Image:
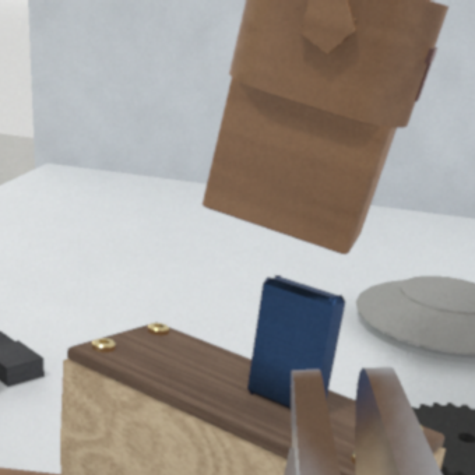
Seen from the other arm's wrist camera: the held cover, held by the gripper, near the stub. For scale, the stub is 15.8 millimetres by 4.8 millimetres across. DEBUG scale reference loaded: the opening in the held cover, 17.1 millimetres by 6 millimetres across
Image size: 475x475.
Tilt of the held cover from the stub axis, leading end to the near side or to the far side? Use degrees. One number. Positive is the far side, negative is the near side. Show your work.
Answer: If it were straight, the held cover would be seen about 79° from end-on
It's seen about 74° from end-on
Its back end leans 79 - 74 = 5° to the near side, so its leading end points to the far side
Answer: +5
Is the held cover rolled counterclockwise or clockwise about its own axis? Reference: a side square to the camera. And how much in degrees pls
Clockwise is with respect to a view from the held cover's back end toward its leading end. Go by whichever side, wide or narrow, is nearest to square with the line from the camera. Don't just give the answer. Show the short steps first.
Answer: Across its leading end, its midline runs from x=214, y=196 to x=354, y=244
Square to the camera, that would run from x=211, y=199 to x=355, y=241
So it's rolled about 9° clockwise
Answer: Clockwise, 9°
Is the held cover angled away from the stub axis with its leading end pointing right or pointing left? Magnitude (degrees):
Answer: Left, 7°
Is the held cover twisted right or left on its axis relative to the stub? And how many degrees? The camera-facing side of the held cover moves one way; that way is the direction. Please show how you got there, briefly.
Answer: Across its leading end, its midline runs from x=214, y=196 to x=354, y=244
Matched to the stub, that would run from x=226, y=193 to x=345, y=249
So it's rolled about 21° right
Answer: Right, 21°
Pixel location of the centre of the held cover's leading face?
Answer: x=283, y=220
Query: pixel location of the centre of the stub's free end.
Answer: x=304, y=286
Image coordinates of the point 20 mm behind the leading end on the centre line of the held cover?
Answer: x=315, y=109
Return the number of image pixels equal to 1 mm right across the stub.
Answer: 5.3
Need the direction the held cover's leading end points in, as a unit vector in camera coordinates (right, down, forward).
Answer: [-0.24, 0.83, 0.50]
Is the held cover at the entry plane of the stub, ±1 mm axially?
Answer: No
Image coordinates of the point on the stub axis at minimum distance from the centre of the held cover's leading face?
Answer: x=315, y=225
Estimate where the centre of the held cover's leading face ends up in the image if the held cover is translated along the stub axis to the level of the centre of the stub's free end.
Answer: x=274, y=281
